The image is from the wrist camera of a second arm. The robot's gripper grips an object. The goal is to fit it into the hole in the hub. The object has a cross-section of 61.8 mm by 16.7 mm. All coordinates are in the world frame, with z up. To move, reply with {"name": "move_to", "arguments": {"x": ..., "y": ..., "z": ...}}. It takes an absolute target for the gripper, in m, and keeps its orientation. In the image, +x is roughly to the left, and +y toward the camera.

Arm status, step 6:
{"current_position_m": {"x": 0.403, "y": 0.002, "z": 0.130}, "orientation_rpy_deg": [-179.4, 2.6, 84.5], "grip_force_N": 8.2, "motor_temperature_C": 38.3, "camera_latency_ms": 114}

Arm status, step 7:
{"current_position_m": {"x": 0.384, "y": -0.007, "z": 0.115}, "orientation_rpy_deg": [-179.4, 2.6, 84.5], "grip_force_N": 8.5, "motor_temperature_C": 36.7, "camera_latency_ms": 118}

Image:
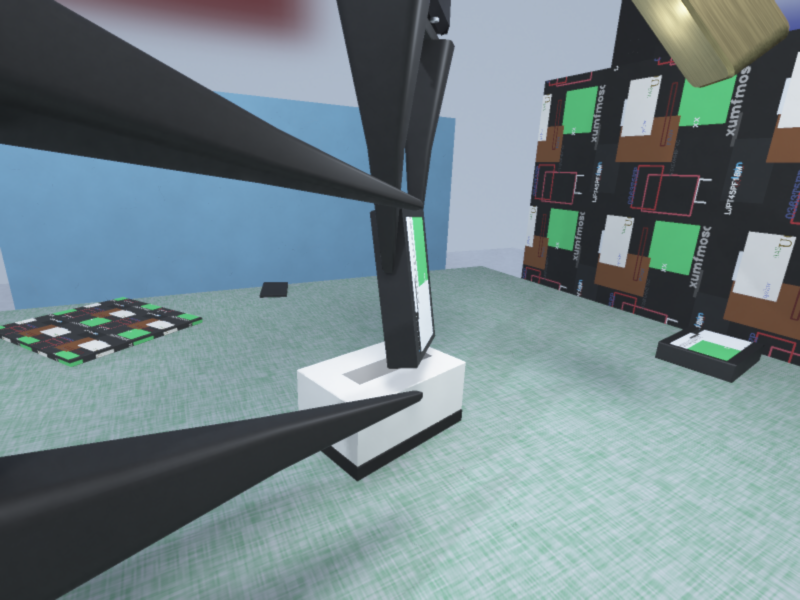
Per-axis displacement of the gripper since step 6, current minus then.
{"x": -0.019, "y": -0.009, "z": -0.015}
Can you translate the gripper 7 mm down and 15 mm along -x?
{"name": "move_to", "arguments": {"x": 0.369, "y": -0.007, "z": 0.108}}
